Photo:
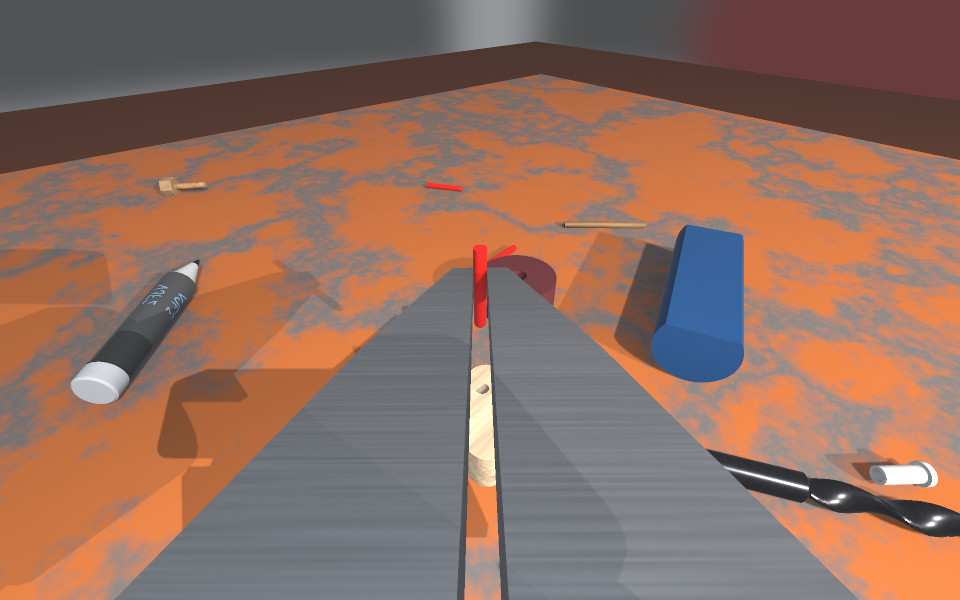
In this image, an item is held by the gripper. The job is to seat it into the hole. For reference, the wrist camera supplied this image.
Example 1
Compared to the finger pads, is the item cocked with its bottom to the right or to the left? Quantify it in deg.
0°
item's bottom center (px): [480, 326]
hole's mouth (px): [482, 388]
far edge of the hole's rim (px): [482, 383]
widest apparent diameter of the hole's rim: 14 px
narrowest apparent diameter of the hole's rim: 11 px
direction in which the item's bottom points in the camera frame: [0.01, 0.78, 0.62]
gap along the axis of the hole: 33 mm
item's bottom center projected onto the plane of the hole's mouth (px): [480, 388]
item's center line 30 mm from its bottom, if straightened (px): [479, 254]
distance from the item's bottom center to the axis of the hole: 1 mm
